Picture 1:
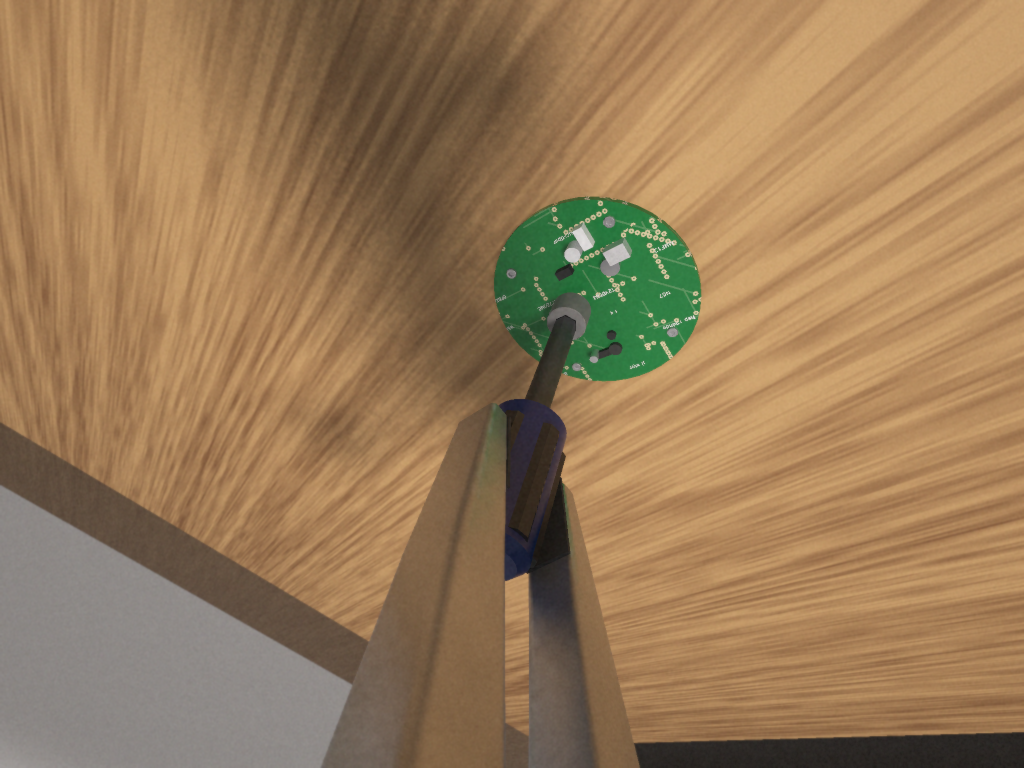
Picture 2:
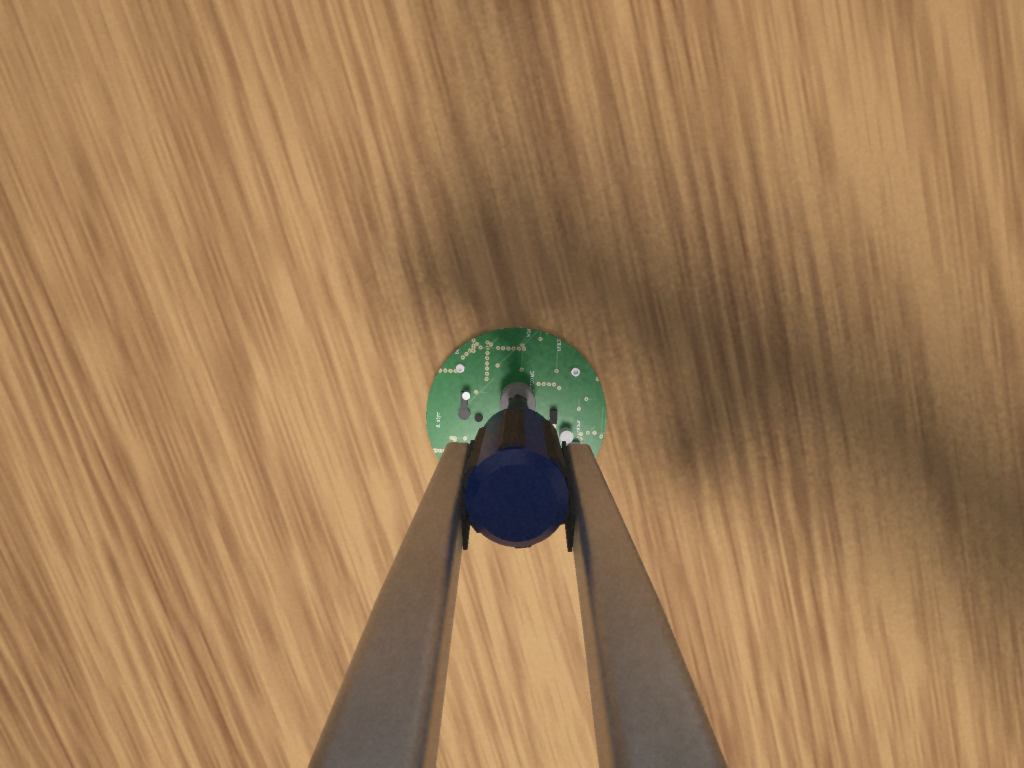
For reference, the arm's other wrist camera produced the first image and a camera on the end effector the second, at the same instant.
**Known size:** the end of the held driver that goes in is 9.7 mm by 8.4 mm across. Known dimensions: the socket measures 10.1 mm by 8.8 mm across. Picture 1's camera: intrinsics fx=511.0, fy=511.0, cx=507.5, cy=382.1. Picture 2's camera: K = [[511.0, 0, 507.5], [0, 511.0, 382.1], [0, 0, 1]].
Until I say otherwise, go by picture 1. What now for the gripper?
It's lined up and straight, so push it straight in.
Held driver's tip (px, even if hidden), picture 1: [565, 324]
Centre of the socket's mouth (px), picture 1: [566, 324]
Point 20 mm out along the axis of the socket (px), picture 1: [555, 352]
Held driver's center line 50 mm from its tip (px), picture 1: [538, 401]
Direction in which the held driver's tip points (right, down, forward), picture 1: [0.28, -0.64, 0.72]
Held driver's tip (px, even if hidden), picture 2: [518, 404]
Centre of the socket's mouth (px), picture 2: [517, 404]
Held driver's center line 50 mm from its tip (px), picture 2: [517, 433]
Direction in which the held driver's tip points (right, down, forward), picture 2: [0.02, -0.17, 0.98]
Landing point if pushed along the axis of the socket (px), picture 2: [518, 404]
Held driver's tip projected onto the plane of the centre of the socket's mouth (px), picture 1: [566, 324]
